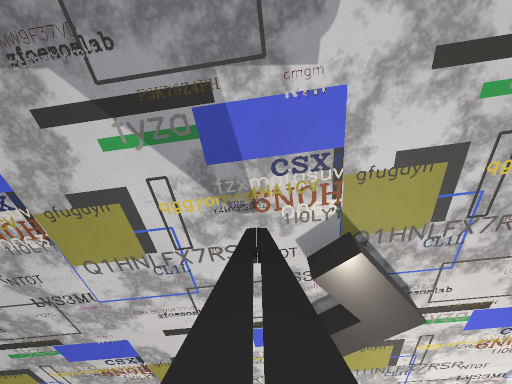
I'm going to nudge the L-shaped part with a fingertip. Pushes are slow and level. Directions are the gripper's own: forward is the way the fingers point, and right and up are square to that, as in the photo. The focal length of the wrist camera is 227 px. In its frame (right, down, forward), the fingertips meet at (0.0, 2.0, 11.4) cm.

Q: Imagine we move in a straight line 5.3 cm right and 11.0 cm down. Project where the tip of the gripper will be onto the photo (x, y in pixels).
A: (330, 347)

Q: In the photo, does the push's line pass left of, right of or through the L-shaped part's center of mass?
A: Left of it

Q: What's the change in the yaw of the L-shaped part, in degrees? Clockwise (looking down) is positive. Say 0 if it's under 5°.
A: -31
